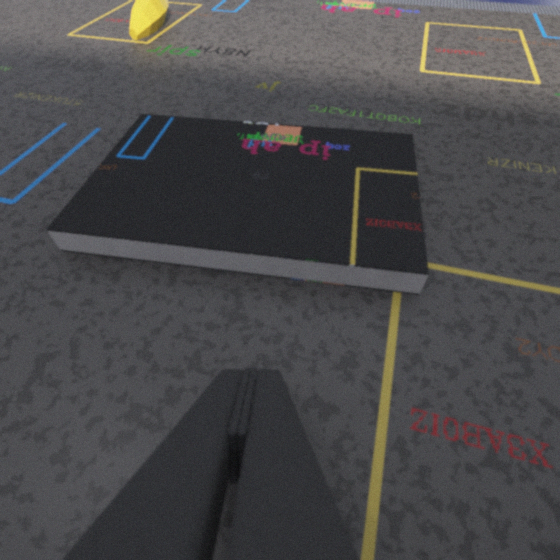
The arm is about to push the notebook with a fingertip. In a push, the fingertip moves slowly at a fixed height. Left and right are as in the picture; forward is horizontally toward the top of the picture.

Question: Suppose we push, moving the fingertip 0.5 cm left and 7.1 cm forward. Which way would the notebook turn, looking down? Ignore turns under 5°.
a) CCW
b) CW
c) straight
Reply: c

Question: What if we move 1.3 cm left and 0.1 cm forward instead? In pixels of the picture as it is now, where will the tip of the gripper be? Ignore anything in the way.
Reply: (208, 383)

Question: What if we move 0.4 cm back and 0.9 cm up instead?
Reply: (248, 387)

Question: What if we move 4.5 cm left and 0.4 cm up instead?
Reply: (96, 382)
